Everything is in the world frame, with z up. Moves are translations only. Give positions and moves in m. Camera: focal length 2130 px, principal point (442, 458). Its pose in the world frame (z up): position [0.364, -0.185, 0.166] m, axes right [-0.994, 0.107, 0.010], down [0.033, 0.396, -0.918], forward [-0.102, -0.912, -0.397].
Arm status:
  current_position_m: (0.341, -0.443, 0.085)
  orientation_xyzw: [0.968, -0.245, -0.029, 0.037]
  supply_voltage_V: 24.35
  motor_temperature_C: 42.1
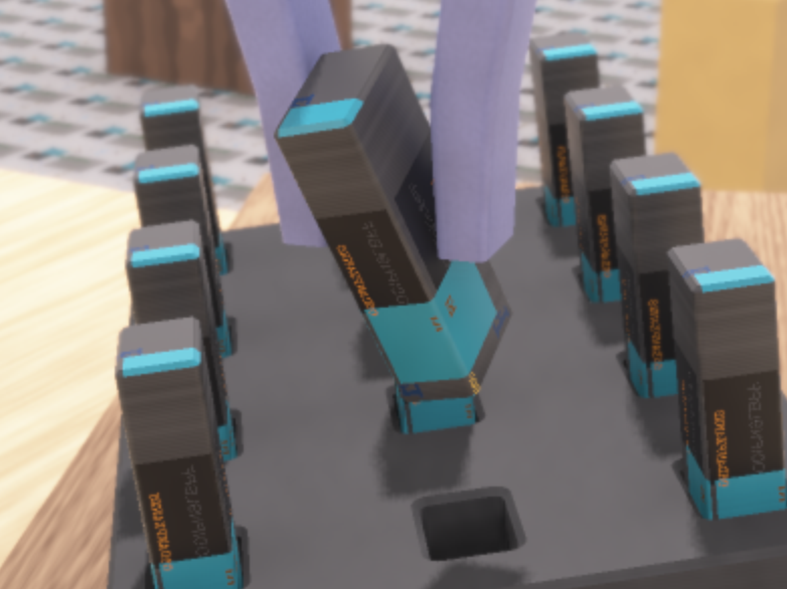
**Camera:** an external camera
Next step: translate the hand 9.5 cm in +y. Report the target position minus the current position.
(0.000, 0.095, 0.000)

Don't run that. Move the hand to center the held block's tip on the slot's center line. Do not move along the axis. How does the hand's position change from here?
(0.002, 0.000, 0.000)
